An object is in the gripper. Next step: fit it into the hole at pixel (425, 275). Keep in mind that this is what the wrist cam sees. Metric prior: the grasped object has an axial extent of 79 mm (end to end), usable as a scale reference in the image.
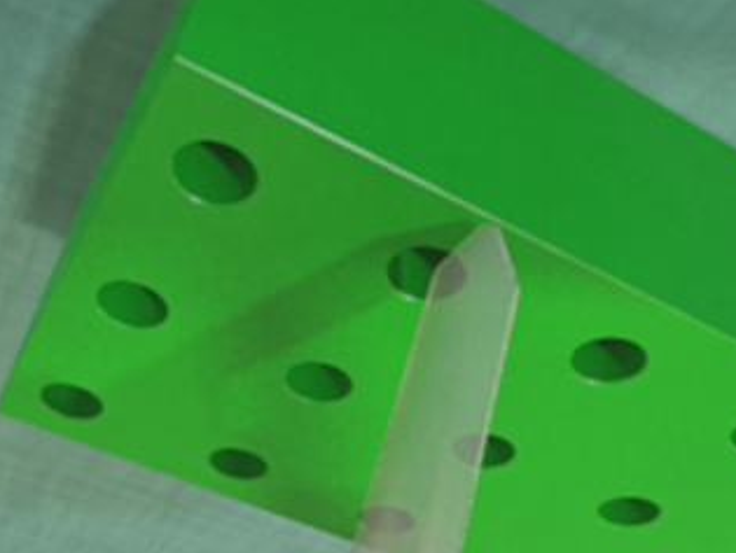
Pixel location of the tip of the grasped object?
[489, 231]
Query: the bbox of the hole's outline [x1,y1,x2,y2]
[386, 247, 465, 301]
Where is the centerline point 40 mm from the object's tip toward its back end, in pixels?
[418, 504]
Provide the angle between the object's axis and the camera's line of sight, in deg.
46 deg
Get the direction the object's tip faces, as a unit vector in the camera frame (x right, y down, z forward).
[0.27, -0.75, 0.61]
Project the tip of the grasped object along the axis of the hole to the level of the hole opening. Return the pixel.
[490, 210]
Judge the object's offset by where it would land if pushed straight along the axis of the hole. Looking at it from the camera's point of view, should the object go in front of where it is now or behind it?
behind
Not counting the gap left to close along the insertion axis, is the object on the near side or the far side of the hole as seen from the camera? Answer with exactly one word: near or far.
near
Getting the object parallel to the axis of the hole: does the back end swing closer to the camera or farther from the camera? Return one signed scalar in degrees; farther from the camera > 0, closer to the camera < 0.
-1
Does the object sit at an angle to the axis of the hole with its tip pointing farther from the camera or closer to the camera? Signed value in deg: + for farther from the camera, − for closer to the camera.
-1
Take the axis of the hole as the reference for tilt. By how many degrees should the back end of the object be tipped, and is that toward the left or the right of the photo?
9°, toward the right.
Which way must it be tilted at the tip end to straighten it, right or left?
left
